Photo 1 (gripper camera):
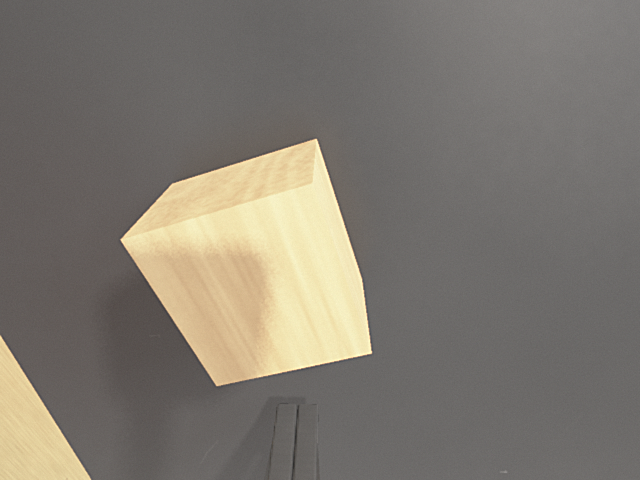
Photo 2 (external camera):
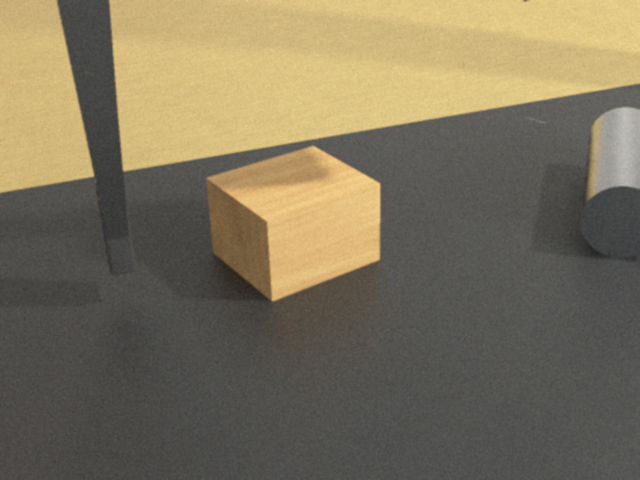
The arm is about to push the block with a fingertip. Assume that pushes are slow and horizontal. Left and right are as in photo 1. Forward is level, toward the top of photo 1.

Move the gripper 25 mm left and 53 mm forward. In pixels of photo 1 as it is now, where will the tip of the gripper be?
[201, 285]

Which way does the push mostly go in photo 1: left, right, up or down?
up

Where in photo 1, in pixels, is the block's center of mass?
[266, 263]

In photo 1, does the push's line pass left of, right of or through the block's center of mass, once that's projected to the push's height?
Left of it

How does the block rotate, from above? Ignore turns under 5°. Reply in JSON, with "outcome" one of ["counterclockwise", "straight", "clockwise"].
{"outcome": "clockwise"}

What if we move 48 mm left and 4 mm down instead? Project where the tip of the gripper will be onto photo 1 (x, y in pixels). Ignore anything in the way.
[161, 399]

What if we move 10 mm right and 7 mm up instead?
[327, 430]
